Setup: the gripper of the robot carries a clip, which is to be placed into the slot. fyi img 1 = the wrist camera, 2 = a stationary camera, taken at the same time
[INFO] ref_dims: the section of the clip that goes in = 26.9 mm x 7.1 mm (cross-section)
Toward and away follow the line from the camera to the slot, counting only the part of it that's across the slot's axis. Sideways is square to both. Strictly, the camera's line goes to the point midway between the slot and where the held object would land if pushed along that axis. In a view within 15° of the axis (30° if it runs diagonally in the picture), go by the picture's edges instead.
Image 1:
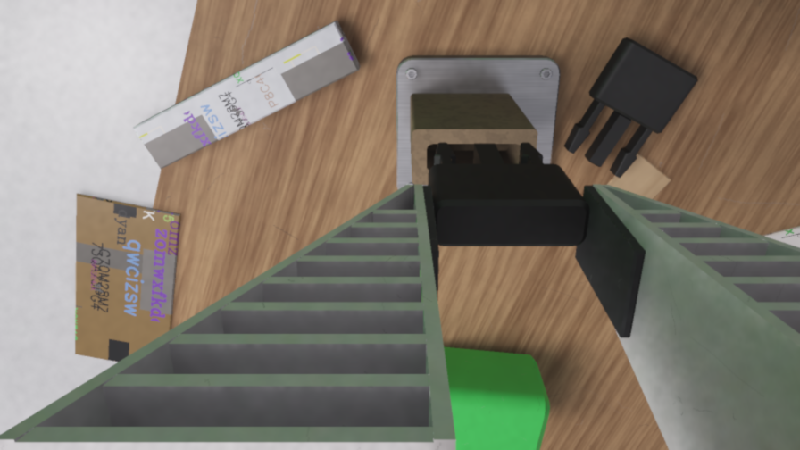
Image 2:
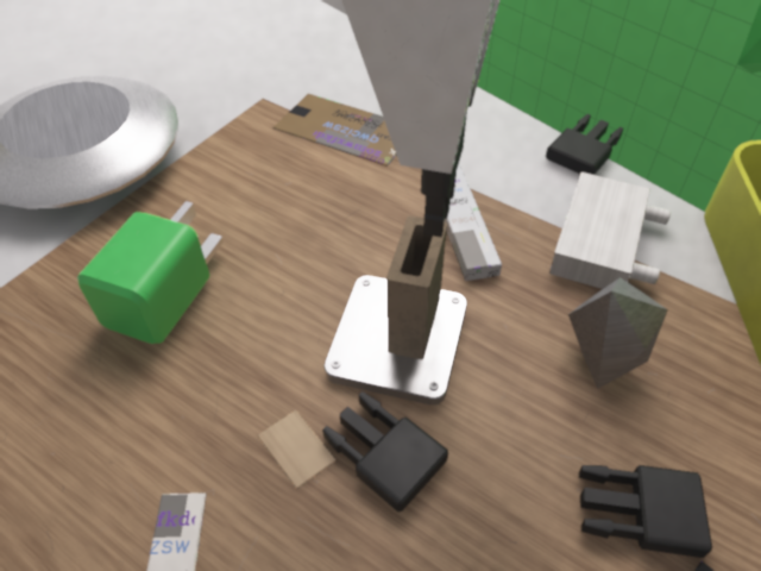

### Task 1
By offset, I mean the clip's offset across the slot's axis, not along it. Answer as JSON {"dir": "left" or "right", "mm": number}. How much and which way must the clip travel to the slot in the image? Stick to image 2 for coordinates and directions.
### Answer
{"dir": "left", "mm": 7}

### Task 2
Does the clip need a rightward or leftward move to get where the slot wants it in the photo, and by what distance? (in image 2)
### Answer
Leftward, 7 mm

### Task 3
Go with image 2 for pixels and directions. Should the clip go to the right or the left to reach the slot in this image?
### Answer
The left

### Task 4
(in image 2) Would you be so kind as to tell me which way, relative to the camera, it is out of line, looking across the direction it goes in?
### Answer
Toward the camera
